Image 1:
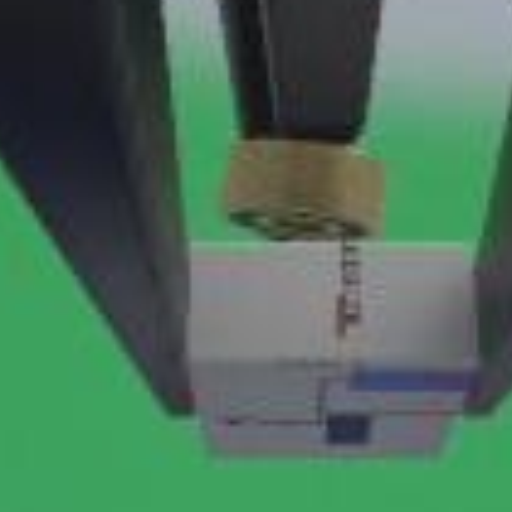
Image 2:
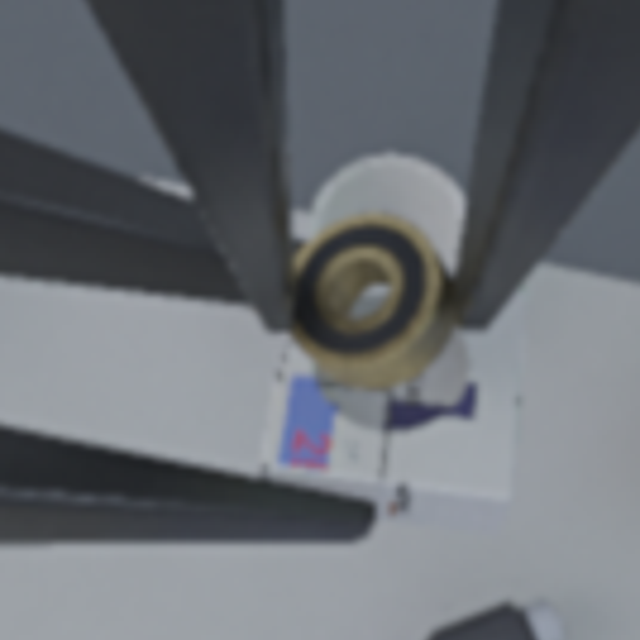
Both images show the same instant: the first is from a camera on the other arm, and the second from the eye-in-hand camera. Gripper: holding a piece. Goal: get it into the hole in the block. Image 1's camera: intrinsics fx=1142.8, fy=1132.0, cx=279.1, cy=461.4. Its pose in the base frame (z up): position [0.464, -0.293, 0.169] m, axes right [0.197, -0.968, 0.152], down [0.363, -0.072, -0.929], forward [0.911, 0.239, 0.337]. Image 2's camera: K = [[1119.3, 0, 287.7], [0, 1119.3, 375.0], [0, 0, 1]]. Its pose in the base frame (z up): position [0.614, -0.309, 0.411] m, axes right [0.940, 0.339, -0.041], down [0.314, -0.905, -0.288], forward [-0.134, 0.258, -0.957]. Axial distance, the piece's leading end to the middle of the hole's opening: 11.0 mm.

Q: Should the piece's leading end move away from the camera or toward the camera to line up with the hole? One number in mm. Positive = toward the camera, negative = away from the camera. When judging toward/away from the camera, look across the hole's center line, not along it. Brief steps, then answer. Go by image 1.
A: Image 1: leading end at (298, 225), hole at (312, 300)
Image 2: leading end at (380, 313), hole at (390, 360)
Let g be the gap along the axis, d the offset away from image 1's camera, and s the offset to the right in image 1
s ≈ -1.8 mm
In image 1 it looks 10.8 mm out along the axis: 0.89 g - 0.46 d = 10.8
In image 2 it looks -2.2 mm across the axis (right is positive): 1.0 d - 0.04 s = -2.2
Solving: g = 11.0 mm, d = -2.3 mm
Answer: -2.3
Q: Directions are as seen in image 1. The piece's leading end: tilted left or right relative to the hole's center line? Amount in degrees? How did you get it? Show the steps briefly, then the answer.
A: Leading end at (298, 225)
10 mm back along its center line: (307, 156)
If it were straight, that would be at (298, 165)
The difference has a component of 9.0 px right
At about 6.92 px/mm, that's 9.0 / 6.92 = 1.3 mm
Its tail end leans asin(1.3 / 10) = 7° that way, so its leading end points left
Answer: 7 degrees left
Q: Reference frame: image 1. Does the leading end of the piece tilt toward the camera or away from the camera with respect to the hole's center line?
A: away
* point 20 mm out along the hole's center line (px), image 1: (310, 180)
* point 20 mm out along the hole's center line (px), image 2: (397, 295)
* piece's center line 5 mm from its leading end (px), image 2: (368, 300)
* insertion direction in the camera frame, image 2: [0.03, 0.43, 0.90]
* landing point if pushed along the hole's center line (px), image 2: (377, 347)
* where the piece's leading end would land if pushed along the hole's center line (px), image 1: (299, 293)
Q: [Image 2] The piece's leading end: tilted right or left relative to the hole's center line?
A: right
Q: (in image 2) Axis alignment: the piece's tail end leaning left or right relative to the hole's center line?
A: left
